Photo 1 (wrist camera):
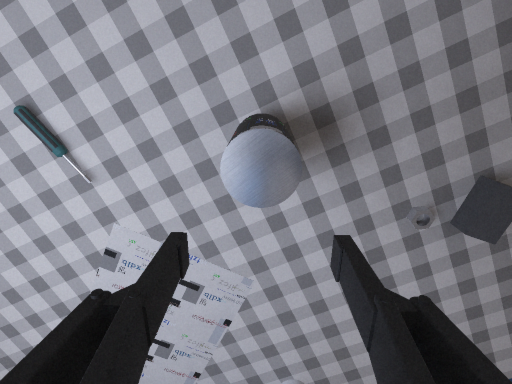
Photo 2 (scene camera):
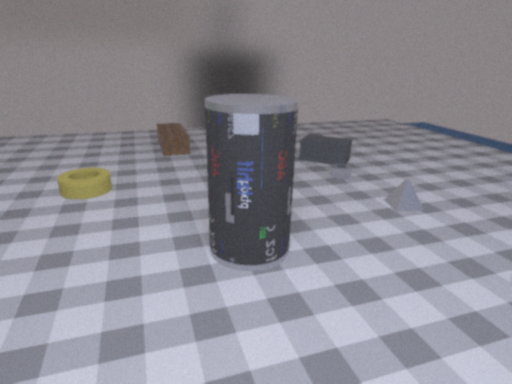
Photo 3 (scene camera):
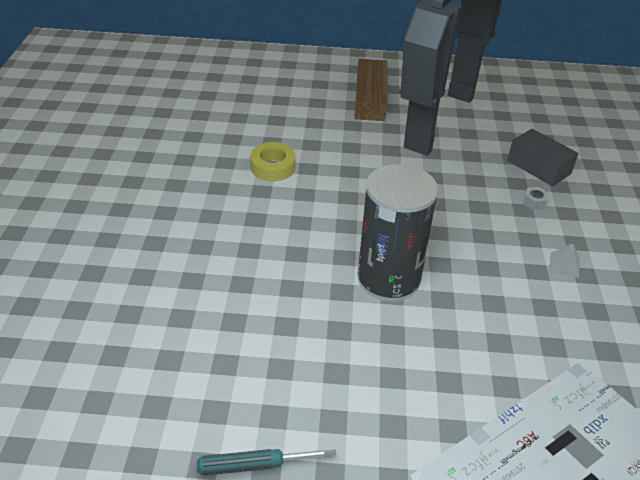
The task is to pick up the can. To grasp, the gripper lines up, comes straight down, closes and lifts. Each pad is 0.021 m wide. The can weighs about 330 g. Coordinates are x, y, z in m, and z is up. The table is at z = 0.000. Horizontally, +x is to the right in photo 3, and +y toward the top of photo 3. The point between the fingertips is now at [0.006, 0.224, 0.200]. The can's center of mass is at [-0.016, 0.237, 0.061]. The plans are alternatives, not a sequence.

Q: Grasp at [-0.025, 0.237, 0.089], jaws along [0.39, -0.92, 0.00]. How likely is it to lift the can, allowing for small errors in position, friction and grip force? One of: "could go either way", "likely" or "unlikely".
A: likely

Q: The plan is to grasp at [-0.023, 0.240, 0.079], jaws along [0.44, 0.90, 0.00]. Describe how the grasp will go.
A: It's held firmly, and lifts cleanly.

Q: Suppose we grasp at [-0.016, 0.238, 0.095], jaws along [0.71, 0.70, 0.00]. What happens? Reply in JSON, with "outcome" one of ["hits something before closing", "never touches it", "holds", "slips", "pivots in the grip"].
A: {"outcome": "holds"}

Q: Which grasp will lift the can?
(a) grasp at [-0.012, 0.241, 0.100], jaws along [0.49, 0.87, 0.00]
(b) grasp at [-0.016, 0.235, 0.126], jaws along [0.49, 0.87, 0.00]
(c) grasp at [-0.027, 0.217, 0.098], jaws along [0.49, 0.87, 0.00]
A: (a)

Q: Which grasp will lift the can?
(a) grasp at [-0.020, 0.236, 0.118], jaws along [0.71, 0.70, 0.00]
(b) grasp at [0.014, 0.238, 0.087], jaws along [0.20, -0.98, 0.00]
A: (a)

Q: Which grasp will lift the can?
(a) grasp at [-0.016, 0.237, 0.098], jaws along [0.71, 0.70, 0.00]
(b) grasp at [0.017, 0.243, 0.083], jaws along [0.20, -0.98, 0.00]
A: (a)
